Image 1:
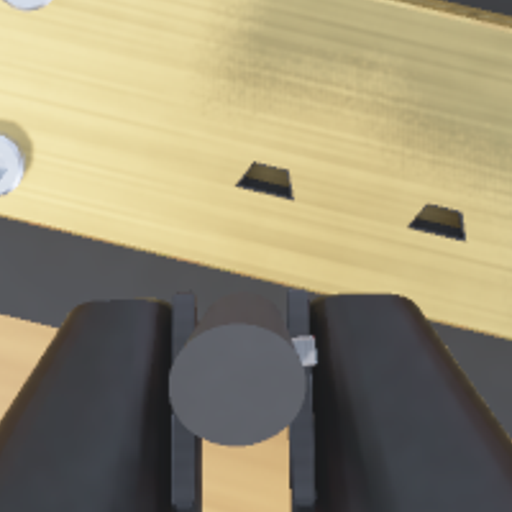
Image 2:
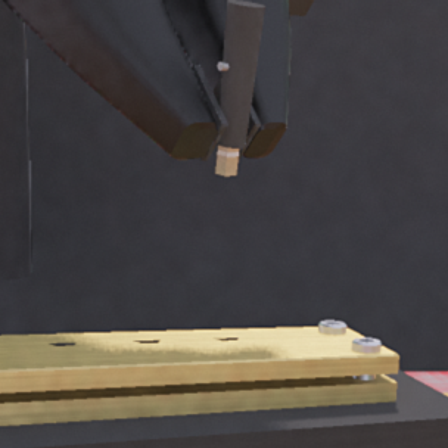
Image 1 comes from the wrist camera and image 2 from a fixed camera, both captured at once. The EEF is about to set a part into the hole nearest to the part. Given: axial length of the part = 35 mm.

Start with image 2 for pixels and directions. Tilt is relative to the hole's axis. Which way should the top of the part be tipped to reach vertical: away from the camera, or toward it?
away

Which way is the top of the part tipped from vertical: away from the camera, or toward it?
toward

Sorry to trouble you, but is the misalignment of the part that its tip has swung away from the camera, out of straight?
Yes

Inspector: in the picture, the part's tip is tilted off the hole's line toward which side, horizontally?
Left

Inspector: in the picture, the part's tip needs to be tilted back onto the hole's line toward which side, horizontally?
Right

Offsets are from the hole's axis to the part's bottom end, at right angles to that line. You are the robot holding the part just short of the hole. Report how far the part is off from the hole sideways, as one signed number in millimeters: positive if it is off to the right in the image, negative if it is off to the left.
-1.1 mm

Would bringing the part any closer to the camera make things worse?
No
